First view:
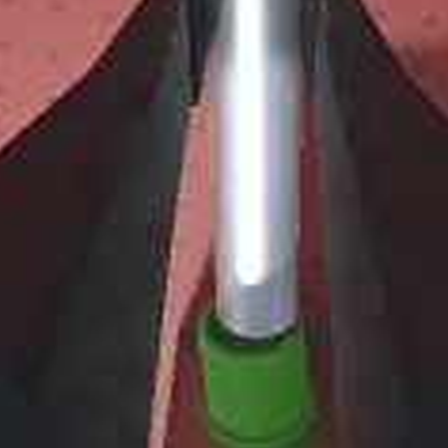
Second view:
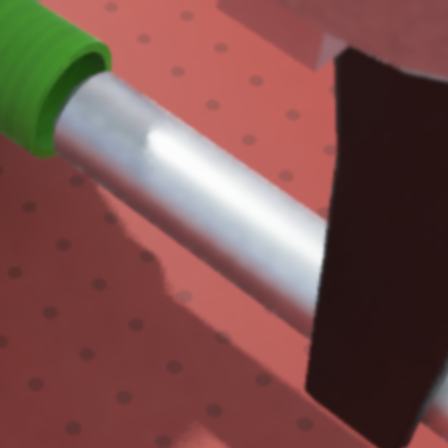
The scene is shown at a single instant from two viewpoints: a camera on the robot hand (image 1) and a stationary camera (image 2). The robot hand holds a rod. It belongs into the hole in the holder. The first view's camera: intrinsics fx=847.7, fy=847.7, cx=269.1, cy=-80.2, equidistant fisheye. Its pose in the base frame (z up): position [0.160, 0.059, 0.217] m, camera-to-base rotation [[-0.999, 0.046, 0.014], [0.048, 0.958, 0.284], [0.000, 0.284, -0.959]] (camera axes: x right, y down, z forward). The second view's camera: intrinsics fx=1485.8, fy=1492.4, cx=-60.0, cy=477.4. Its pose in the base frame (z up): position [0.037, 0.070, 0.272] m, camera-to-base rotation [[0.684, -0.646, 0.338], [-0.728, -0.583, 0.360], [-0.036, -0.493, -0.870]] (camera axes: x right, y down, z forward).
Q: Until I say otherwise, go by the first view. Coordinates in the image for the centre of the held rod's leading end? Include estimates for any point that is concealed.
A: [257, 316]

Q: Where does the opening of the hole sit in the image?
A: [250, 322]

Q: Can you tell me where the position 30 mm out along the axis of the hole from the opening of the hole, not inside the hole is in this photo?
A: [240, 198]

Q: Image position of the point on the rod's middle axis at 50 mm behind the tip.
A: [255, 85]

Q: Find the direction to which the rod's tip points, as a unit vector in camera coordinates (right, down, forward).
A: [0.00, 0.96, 0.28]

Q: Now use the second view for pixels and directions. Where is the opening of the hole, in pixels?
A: [70, 101]

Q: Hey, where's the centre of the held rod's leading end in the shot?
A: [79, 109]

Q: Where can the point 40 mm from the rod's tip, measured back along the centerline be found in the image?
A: [278, 252]

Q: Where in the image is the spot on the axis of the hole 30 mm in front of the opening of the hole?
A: [221, 199]

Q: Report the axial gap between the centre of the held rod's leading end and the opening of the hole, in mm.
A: 3 mm

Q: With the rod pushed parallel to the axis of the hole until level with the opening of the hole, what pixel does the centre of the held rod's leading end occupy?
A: [65, 100]

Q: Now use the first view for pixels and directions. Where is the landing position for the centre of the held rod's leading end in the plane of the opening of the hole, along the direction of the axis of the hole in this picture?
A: [258, 326]

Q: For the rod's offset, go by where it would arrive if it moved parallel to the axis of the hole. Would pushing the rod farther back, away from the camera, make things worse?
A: No

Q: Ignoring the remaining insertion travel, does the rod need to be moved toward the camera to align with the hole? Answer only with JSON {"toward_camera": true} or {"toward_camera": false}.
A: {"toward_camera": false}

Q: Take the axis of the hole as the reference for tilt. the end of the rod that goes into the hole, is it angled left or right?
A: left

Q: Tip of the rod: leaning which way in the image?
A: Left

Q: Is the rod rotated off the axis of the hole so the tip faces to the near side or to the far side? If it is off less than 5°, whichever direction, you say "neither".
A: neither
